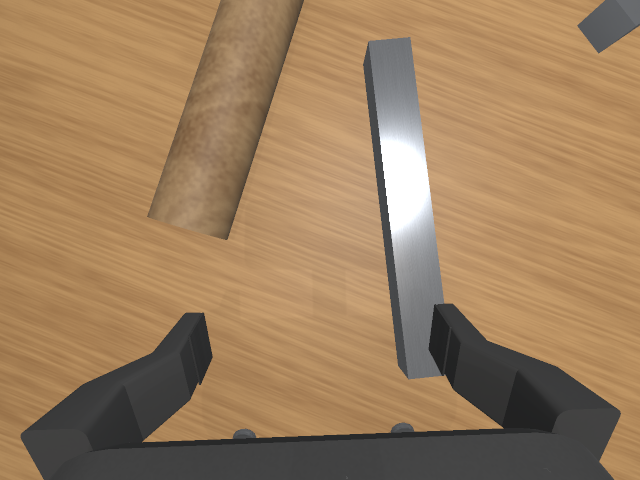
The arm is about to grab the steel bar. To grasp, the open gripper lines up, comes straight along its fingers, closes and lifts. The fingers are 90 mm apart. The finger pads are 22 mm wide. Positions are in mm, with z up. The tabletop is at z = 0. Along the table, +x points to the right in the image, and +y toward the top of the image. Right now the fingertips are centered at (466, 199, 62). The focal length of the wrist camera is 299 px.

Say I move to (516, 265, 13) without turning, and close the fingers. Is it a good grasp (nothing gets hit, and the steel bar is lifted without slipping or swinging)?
Yes
